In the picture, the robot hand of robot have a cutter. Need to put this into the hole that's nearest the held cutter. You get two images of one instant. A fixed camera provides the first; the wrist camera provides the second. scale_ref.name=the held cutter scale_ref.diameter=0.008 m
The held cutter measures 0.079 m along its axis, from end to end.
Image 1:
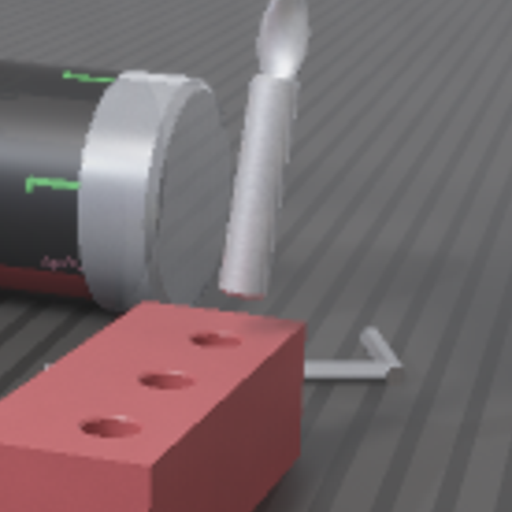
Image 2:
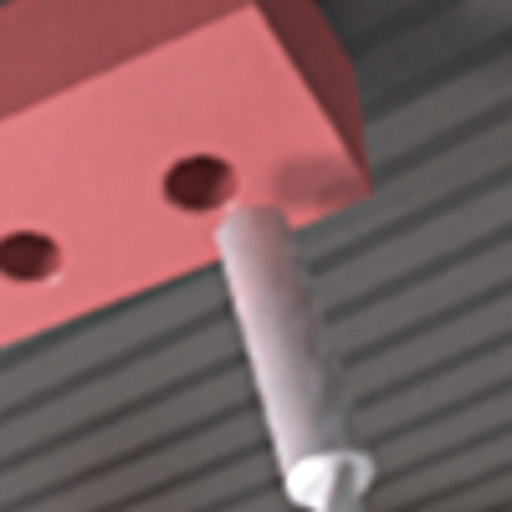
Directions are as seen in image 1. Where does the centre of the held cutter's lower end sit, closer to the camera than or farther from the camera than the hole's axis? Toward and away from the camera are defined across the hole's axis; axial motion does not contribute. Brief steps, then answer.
Image 1: leading end at (242,295), hole at (216,339)
Image 2: leading end at (252,227), hole at (202,186)
Let g be the gap along the axis, d the offset away from image 1's camera, and s the offset to the right in image 1
s ≈ 4.0 mm
In image 1 it looks 7.3 mm out along the axis: 0.96 g + 0.29 d = 7.3
In image 2 it looks 4.5 mm out along the axis: 0.66 g - 0.54 d + 0.53 s = 4.5
Solving: g = 6.5 mm, d = 3.6 mm
So: farther
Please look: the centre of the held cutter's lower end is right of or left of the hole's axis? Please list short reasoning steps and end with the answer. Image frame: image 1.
Leading end at (242,295), hole at (216,339)
Gap along the axis ≈ 6.6 mm
Pushed straight in, it lands at (240,333)
Its miss has a component of 24.2 px right
Scale that way ≈ 6.07 px/mm
Offset = 24.2 / 6.07 = 4.0 mm
So: right
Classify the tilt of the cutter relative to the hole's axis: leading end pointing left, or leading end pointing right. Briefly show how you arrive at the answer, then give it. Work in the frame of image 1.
Leading end at (242,295)
30 mm back along its center line: (271,112)
If it were straight, that would be at (248,112)
The difference has a component of 23.3 px right
At about 6.25 px/mm, that's 23.3 / 6.25 = 3.7 mm
Its tail end leans asin(3.7 / 30) = 7° that way, so its leading end points left
So: left
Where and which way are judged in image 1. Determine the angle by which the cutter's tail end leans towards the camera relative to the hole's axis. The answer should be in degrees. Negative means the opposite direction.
-7
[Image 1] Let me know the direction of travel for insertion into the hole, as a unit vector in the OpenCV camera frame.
[-0.05, 0.93, 0.36]
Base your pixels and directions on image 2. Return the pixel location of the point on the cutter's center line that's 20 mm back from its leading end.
(295,362)
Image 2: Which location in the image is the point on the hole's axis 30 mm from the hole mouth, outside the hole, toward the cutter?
(206,390)
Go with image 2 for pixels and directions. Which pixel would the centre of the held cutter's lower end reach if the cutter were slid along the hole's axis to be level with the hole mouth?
(250,187)
